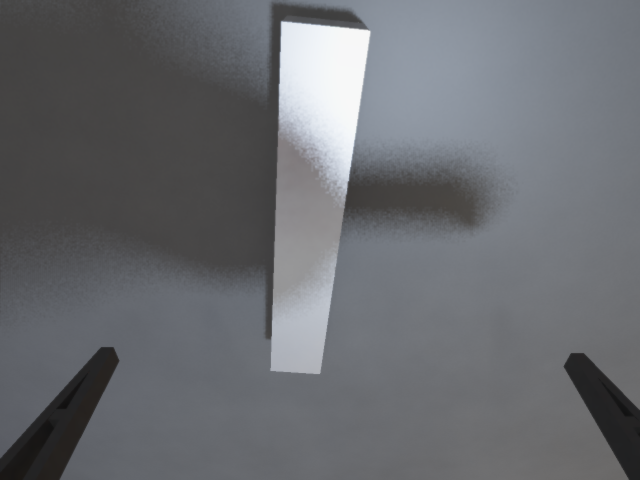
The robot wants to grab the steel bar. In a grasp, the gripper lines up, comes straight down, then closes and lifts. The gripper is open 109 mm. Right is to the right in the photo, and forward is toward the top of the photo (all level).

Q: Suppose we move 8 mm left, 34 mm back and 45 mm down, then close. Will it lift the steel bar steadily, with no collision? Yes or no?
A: Yes

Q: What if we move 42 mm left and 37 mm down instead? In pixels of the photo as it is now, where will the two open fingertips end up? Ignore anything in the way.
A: (35, 260) and (375, 264)

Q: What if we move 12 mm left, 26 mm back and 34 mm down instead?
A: (145, 324) and (456, 328)
